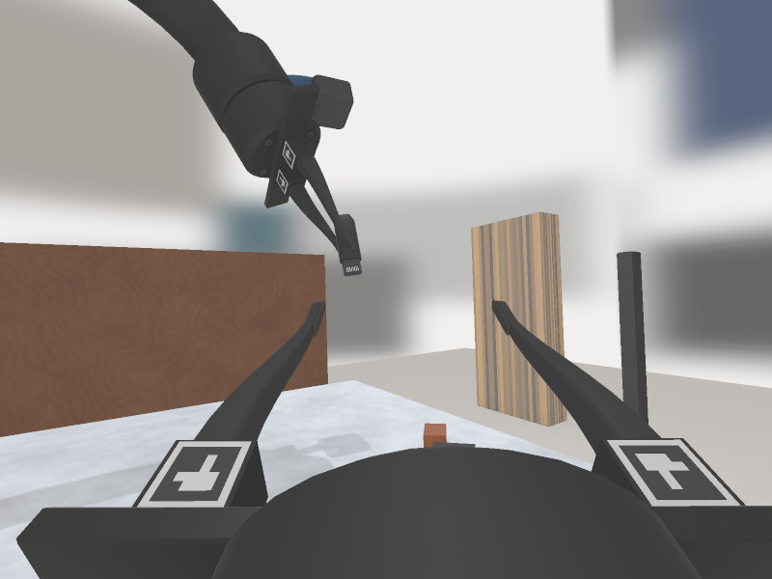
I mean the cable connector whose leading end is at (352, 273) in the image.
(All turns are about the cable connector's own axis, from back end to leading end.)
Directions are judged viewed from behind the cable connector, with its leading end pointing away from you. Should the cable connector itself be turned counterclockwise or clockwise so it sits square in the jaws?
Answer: Counterclockwise

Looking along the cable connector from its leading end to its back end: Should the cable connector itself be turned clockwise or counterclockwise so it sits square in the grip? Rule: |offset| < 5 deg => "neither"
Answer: Clockwise
